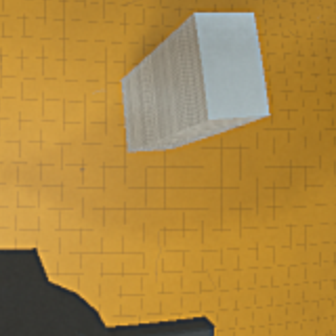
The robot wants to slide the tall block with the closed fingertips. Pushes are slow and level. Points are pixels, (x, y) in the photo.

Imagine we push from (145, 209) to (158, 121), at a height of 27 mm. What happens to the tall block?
It slides along with almost no turn.
